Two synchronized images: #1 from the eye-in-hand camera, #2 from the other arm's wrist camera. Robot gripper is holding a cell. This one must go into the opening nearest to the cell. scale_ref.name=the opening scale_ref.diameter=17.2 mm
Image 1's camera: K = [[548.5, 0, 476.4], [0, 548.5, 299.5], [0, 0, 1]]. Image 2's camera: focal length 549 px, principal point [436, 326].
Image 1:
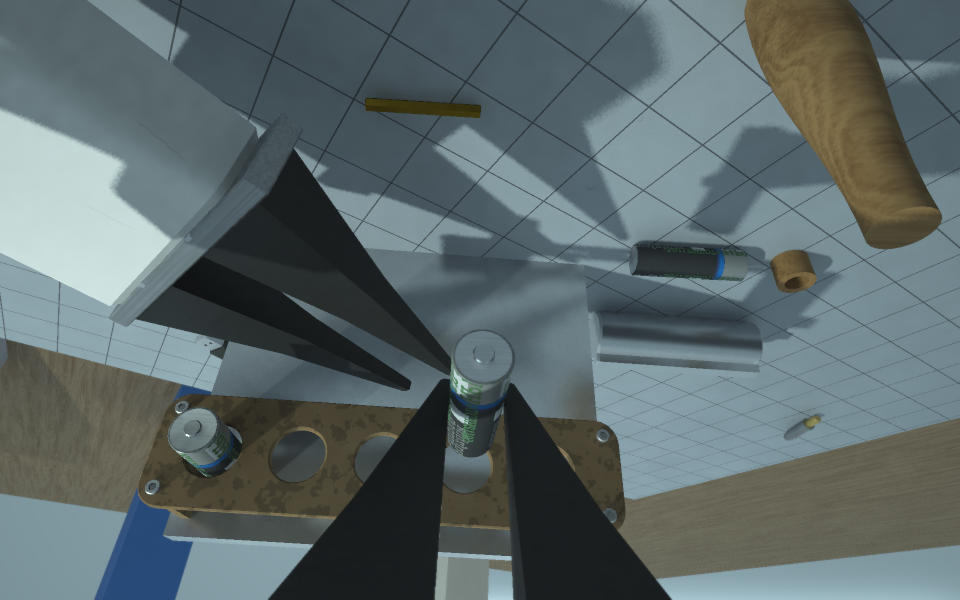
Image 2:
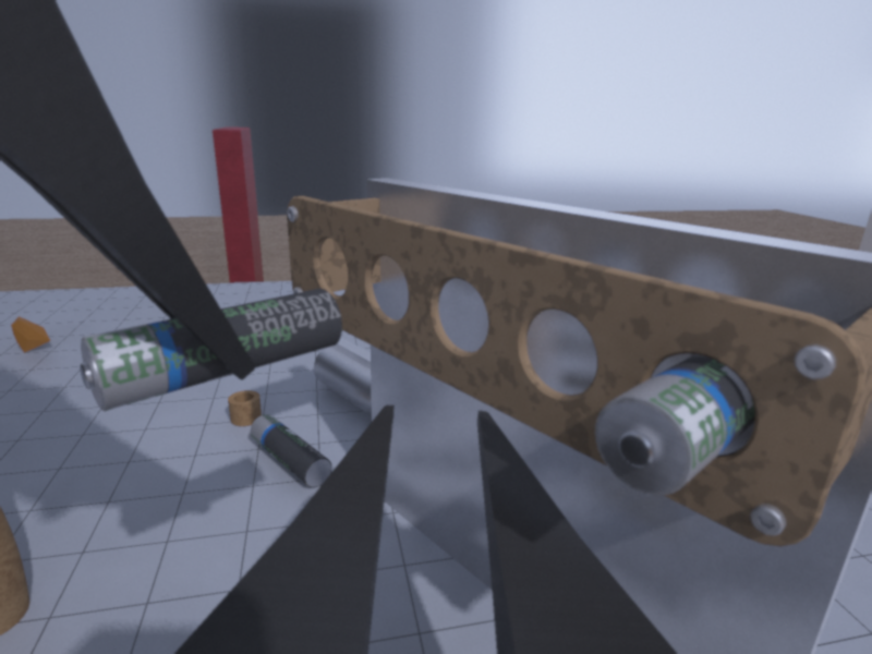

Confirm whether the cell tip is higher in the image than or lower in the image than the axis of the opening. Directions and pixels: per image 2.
Lower

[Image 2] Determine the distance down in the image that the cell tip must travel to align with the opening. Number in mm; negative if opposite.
-3

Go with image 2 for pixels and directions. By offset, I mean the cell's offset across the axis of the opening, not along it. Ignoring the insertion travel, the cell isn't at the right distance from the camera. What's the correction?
Bring it closer to the camera.

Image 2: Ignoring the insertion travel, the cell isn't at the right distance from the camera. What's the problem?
It's too far from the camera.
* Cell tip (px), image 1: [470, 434]
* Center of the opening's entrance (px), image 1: [464, 465]
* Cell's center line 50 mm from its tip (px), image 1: [483, 355]
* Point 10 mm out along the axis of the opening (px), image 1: [466, 455]
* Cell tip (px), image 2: [327, 317]
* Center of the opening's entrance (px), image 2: [385, 289]
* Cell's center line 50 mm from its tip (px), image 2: [91, 375]
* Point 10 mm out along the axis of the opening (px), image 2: [353, 296]
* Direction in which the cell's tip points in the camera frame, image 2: [0.74, -0.22, 0.63]
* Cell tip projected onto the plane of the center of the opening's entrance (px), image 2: [383, 303]
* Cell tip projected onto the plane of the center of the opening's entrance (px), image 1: [467, 453]
